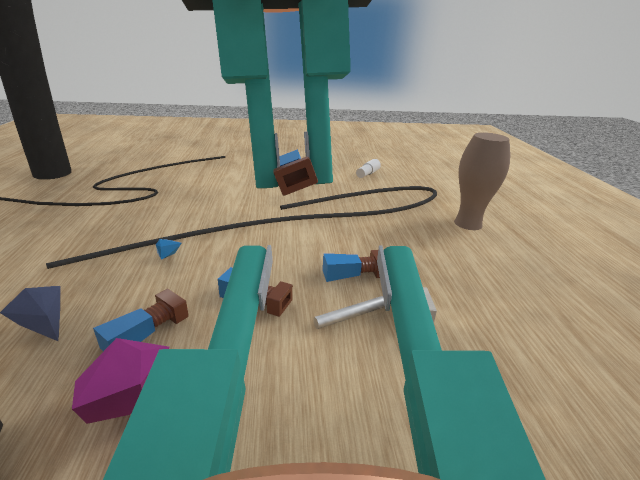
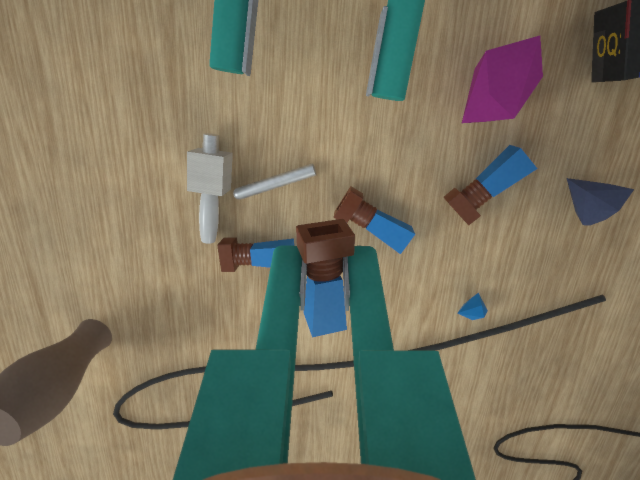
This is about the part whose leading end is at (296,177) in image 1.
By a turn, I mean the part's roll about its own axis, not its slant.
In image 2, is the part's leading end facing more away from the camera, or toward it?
toward

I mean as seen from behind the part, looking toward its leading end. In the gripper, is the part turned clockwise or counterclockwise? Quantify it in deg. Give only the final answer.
17 degrees clockwise

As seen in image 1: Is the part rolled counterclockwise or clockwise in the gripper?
counterclockwise

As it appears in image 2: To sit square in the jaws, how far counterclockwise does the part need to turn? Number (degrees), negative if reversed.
-17

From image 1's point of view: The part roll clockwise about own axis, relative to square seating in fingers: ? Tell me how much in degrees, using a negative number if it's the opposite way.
-17
